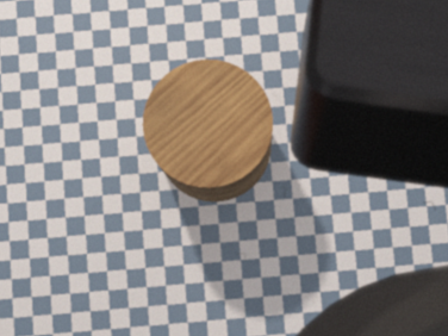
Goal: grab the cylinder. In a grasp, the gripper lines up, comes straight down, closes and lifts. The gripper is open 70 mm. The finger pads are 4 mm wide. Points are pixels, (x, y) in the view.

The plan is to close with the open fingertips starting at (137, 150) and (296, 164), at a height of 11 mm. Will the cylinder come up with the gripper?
Yes.
